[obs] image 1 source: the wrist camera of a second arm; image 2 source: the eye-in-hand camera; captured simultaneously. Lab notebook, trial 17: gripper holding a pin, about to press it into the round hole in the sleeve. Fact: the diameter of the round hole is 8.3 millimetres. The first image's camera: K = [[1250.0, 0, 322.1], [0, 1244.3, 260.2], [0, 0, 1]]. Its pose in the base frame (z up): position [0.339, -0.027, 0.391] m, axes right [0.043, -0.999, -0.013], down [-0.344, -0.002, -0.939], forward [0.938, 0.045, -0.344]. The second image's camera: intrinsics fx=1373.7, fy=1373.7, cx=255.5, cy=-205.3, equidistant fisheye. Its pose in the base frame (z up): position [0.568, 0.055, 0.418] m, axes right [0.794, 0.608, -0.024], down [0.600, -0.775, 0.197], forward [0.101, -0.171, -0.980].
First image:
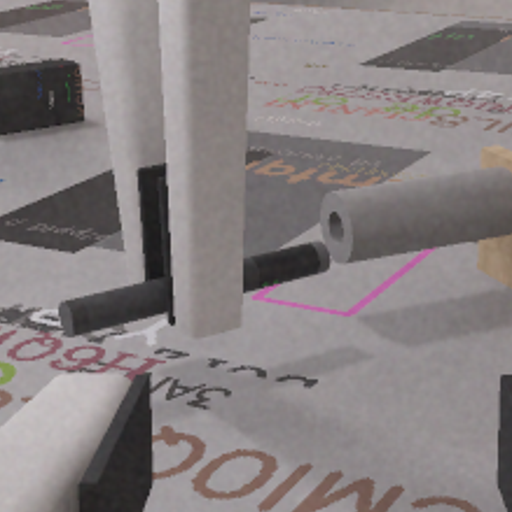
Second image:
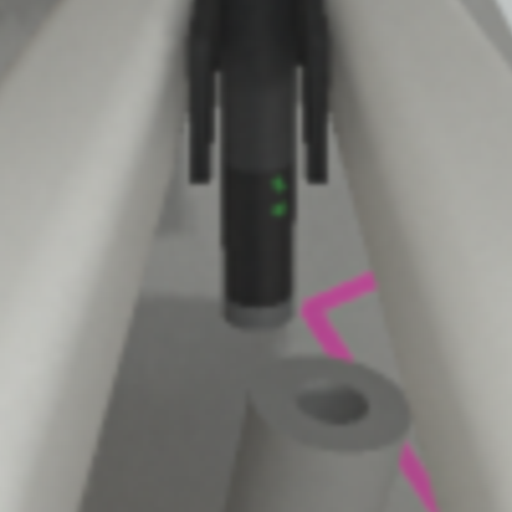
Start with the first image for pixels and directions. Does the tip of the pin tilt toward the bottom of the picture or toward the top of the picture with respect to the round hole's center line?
Up
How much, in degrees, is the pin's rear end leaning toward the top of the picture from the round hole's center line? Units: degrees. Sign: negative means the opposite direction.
-3.4
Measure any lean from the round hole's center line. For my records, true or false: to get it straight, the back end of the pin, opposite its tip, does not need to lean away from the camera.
False
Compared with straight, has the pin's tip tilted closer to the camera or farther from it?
Farther from the camera.
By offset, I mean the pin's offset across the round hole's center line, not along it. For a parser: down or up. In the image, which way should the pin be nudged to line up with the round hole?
up
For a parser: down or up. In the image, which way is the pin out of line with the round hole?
down
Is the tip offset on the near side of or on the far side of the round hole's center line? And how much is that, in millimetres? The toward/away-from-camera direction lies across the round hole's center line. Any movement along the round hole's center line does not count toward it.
8.1 mm to the near side
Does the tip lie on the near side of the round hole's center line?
Yes
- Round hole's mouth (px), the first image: (336, 228)
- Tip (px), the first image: (320, 256)
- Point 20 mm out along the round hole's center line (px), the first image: (260, 240)
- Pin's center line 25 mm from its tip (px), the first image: (229, 279)
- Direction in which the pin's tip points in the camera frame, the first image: [0.82, -0.21, 0.53]
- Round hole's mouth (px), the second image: (331, 401)
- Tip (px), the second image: (258, 311)
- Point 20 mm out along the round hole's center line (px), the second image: (368, 251)
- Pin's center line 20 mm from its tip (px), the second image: (258, 150)
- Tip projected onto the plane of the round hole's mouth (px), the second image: (244, 374)
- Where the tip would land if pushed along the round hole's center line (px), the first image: (353, 250)
